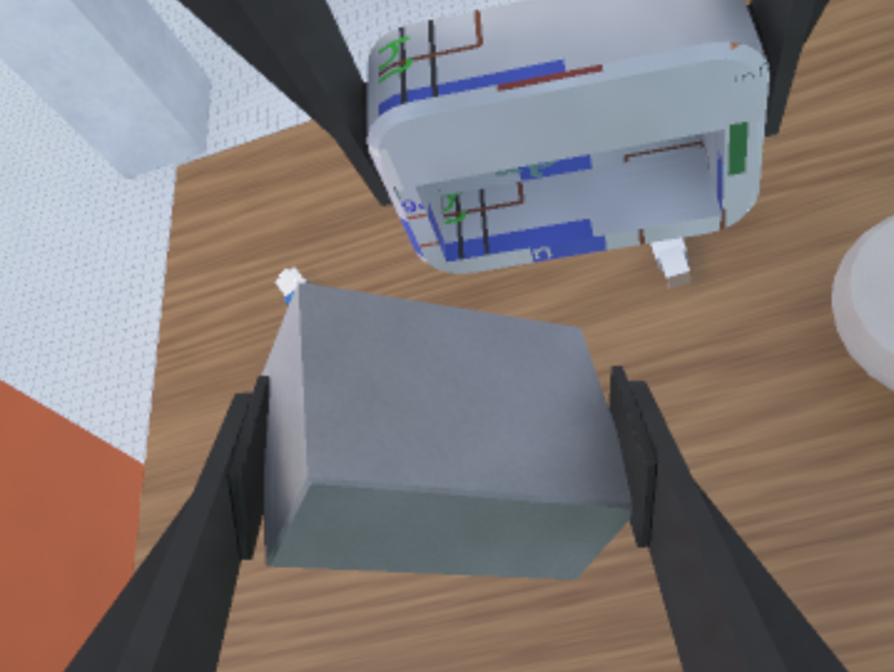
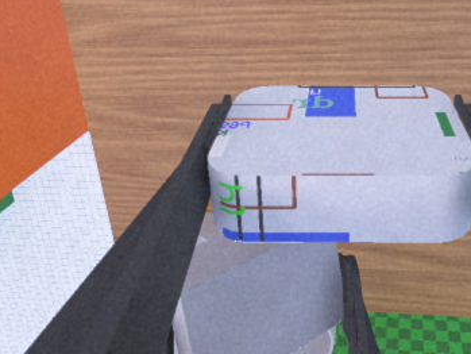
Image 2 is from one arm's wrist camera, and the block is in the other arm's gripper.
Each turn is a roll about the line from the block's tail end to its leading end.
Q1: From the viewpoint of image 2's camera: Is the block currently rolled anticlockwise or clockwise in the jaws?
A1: Anticlockwise

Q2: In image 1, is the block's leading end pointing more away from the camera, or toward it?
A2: Away
